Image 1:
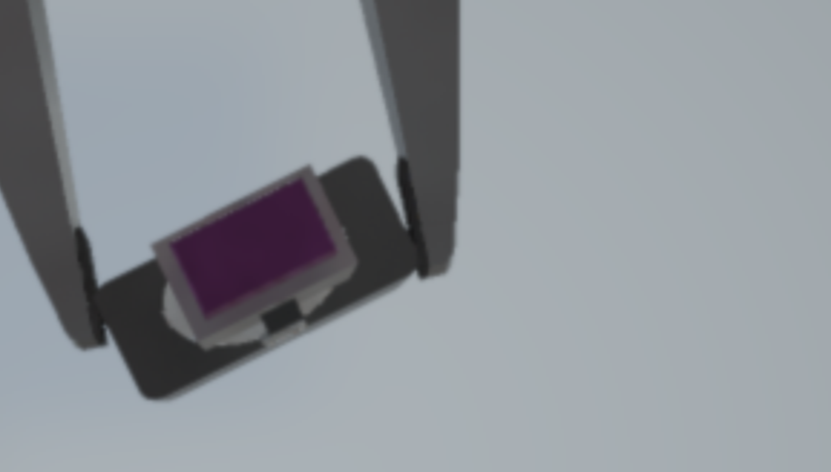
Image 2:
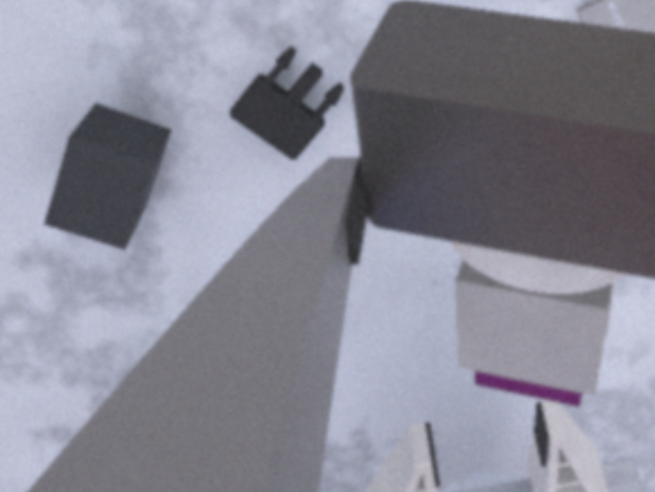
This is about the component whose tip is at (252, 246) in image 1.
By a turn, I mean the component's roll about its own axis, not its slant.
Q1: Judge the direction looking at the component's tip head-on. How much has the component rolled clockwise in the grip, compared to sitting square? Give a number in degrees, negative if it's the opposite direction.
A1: -14.5
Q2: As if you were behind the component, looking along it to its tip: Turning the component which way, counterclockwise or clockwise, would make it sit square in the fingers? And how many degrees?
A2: Counterclockwise, 14.5 deg
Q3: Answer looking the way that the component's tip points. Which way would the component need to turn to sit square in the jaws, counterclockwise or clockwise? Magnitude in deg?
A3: Counterclockwise, 14.5 deg
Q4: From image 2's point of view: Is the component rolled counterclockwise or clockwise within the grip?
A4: Clockwise
